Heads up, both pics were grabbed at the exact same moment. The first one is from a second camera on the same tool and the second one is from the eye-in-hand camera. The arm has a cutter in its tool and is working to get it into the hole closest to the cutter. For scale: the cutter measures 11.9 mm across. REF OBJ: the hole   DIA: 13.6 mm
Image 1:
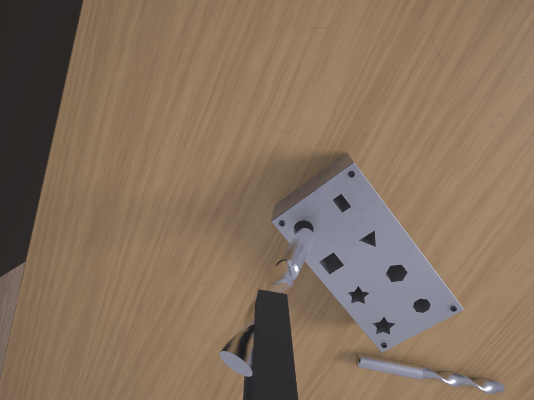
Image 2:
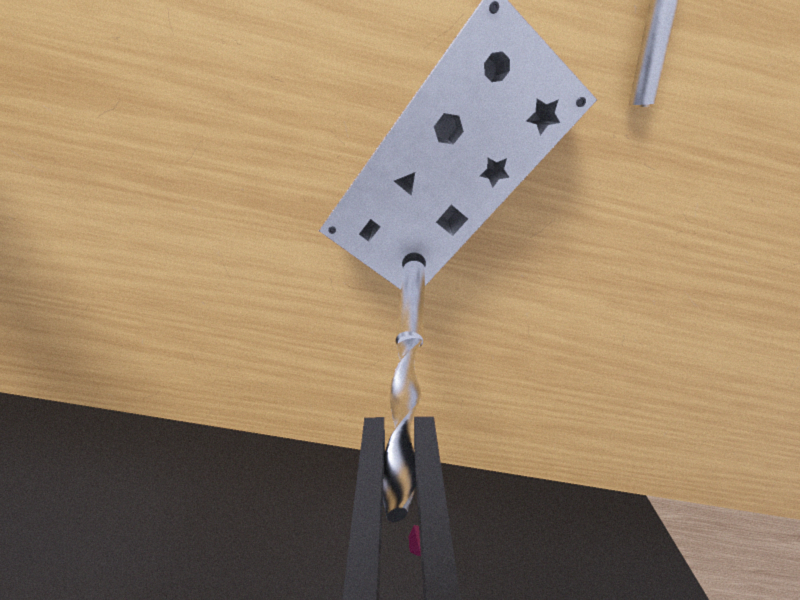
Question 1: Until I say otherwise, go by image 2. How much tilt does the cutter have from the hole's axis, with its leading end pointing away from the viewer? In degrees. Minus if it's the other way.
-11

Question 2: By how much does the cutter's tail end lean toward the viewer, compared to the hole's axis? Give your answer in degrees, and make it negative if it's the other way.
-11

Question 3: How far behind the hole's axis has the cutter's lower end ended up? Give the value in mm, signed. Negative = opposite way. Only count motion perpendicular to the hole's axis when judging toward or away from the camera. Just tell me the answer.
-1.2

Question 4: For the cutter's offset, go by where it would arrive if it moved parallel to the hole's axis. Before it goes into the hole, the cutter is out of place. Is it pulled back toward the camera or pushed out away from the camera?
Pulled back

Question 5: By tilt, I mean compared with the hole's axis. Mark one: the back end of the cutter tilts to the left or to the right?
left

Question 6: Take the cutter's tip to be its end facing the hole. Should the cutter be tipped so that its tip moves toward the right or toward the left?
Its tip should move toward the left.
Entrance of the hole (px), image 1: (303, 229)
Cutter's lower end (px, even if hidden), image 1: (305, 236)
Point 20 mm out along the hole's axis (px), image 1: (303, 242)
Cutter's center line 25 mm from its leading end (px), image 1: (298, 249)
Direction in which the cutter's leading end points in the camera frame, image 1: [0.28, -0.21, 0.94]
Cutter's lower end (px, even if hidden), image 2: (414, 268)
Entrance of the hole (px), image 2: (414, 263)
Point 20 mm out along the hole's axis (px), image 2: (414, 278)
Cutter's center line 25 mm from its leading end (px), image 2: (412, 298)
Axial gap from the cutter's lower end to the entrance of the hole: 10.1 mm
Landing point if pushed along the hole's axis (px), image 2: (414, 261)
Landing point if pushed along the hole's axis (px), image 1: (305, 230)
